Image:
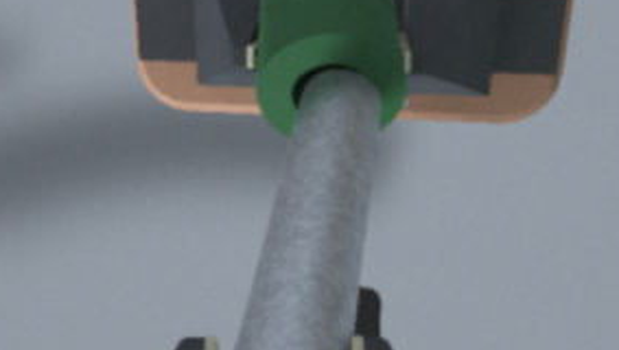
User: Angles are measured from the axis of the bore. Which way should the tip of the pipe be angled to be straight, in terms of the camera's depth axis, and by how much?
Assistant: Toward the camera, 7°
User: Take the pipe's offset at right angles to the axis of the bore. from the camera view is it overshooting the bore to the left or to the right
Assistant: to the right
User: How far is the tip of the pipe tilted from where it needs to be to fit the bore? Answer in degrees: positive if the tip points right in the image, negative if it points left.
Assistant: +9°
